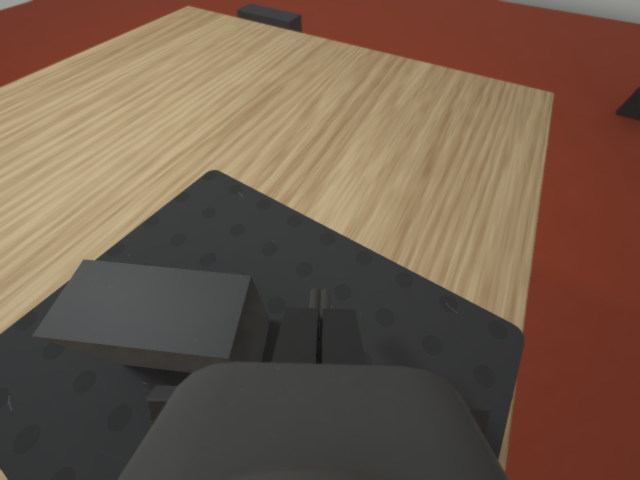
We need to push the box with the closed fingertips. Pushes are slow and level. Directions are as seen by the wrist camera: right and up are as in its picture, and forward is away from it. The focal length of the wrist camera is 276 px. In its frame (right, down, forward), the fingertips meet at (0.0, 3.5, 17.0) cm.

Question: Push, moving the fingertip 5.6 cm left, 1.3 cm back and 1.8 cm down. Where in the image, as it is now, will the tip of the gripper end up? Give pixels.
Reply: (222, 332)

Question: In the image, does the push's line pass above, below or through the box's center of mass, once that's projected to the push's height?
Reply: Below it

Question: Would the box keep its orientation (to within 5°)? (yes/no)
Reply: no
